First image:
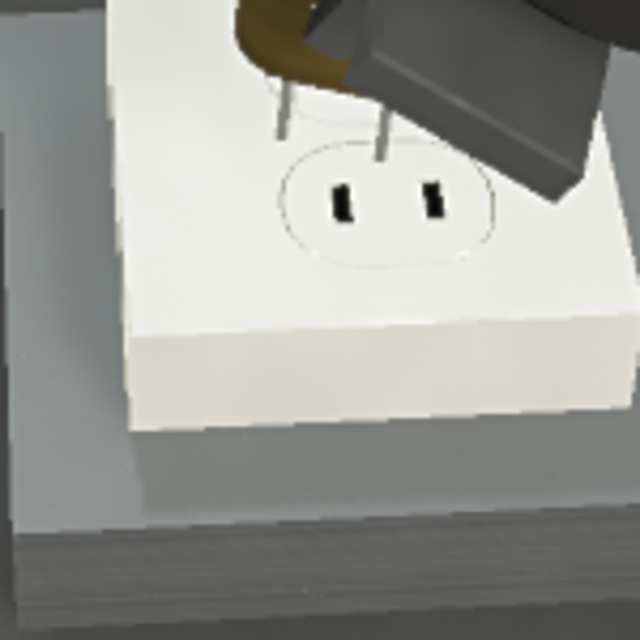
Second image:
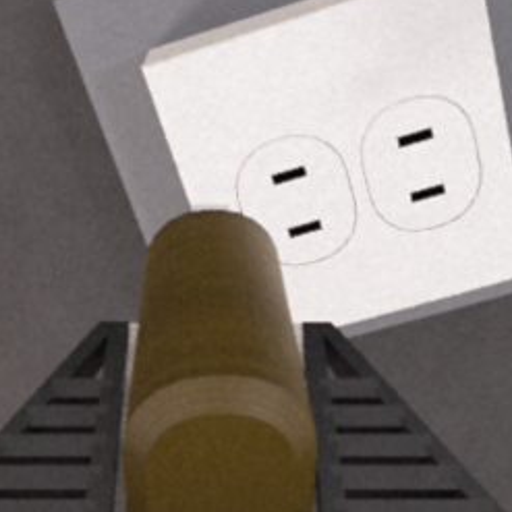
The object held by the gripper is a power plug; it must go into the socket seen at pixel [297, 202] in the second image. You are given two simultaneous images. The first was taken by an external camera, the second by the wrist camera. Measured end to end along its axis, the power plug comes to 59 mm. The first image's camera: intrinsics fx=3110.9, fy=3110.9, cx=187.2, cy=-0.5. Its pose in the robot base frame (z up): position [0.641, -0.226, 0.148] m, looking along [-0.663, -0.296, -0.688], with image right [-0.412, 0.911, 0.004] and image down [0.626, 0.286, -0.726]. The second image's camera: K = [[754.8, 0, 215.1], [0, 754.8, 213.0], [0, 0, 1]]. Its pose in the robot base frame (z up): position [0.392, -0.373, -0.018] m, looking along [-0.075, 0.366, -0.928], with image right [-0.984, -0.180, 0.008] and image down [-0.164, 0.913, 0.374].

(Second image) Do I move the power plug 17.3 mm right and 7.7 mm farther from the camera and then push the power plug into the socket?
No. Tilt the power plug's back end 3 deg closer to the camera, pivoting on its leading end. Roll it 18 deg counterclockwise, as seen from its back end. Then make that move, and slide it straight in.
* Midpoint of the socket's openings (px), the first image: [387, 202]
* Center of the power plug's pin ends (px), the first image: [334, 136]
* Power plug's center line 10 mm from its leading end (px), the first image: [341, 80]
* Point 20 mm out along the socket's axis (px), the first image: [394, 99]
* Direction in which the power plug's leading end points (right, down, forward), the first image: [-0.06, 0.73, 0.68]
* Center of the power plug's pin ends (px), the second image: [210, 240]
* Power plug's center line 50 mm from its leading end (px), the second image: [218, 444]
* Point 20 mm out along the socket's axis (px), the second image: [308, 241]
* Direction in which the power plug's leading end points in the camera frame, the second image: [-0.02, -0.42, 0.91]
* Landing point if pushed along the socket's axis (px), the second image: [210, 181]
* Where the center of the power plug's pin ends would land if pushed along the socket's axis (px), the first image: [326, 293]

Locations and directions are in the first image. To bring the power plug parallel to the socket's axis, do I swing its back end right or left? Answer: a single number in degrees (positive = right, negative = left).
-3
